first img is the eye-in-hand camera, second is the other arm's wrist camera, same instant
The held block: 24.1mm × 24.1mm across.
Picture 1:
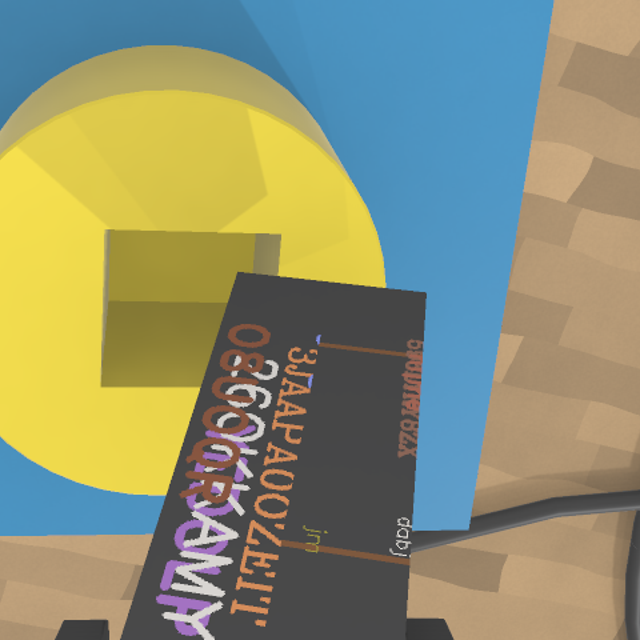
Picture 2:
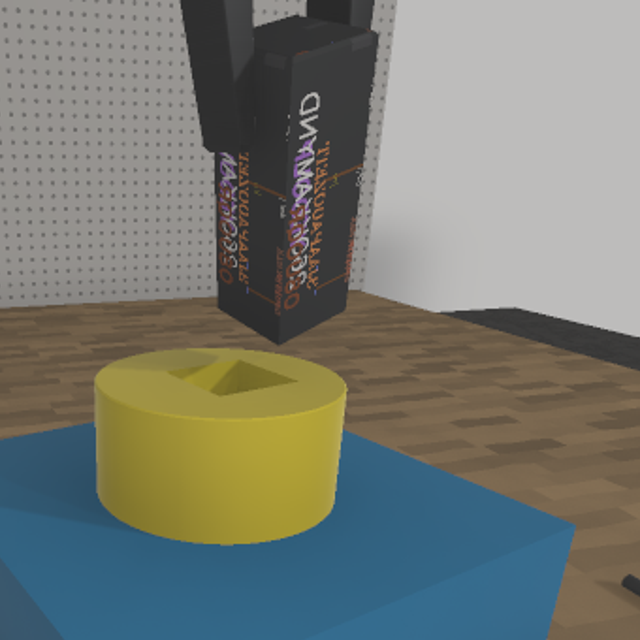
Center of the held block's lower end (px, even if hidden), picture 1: (328, 347)
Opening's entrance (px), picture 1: (189, 311)
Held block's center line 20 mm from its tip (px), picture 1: (307, 465)
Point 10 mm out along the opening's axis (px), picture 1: (192, 344)
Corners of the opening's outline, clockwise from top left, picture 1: (104, 229), (281, 233), (268, 388), (100, 387)
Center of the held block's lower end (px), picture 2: (280, 312)
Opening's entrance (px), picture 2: (230, 376)
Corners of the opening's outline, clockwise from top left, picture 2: (164, 371), (239, 359), (299, 381), (219, 396)
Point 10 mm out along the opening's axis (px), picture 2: (231, 339)
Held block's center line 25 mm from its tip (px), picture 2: (284, 225)
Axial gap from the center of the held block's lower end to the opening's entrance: 15 mm
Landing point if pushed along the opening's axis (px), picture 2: (276, 365)
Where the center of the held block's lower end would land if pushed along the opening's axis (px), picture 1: (311, 298)
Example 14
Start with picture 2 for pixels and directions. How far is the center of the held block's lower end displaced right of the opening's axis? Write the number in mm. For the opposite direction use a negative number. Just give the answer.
+12
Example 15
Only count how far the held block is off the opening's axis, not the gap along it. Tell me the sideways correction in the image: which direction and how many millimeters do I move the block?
Left, 12 mm
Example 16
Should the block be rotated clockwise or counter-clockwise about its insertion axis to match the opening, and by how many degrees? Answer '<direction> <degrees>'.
clockwise 3.9
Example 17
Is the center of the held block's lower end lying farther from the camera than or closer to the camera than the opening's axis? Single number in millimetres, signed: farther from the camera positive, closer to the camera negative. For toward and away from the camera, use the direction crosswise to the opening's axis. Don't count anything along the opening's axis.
+13
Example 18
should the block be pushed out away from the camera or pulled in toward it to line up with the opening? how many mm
pulled in toward the camera, 13 mm
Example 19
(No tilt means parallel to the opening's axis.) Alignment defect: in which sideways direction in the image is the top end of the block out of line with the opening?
Left
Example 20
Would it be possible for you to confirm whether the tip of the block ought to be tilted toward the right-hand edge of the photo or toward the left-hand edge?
It ought to be tilted toward the left-hand edge.
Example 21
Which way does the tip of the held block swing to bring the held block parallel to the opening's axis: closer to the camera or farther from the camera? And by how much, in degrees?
21.8 degrees closer
